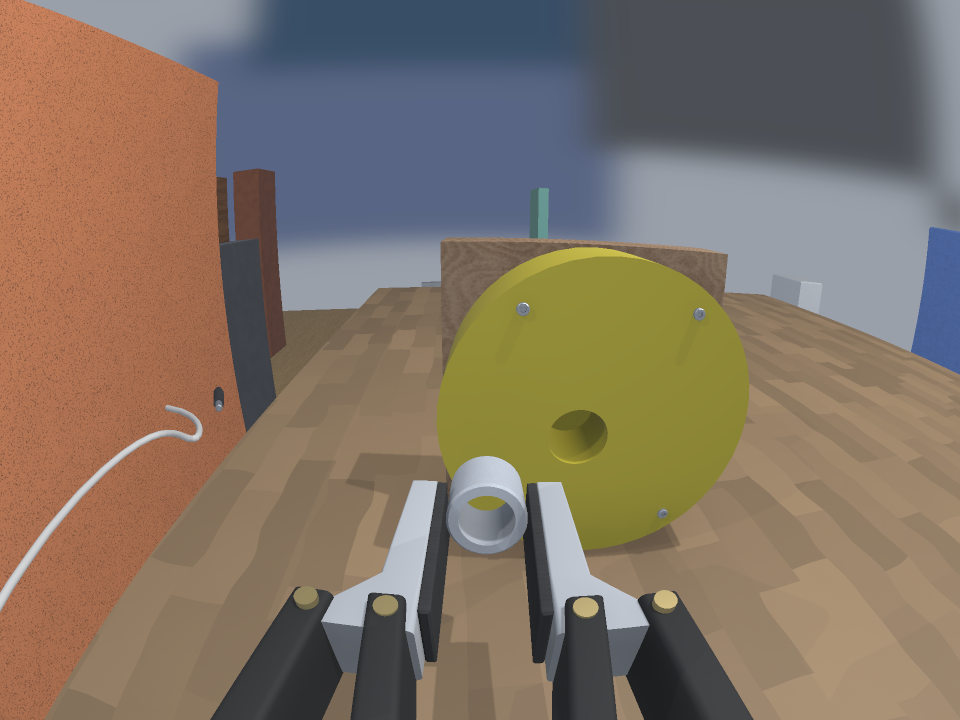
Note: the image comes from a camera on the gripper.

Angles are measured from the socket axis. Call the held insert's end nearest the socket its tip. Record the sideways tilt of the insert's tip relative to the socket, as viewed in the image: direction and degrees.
Left, 3°
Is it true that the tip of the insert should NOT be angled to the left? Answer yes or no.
yes
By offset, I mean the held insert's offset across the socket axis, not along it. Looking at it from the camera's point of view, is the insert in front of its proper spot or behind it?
front
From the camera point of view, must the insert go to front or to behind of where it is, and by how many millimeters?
To behind, 7.7 mm
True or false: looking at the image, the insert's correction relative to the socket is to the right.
True
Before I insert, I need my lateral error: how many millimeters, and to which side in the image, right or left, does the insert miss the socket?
30.9 mm, left
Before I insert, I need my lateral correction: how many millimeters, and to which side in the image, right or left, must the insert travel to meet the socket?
30.9 mm, right
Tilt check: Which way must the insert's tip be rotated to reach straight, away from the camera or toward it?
The tip must be rotated 11° toward the camera.
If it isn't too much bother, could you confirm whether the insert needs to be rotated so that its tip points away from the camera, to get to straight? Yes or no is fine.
No
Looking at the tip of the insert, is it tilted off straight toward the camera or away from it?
Away
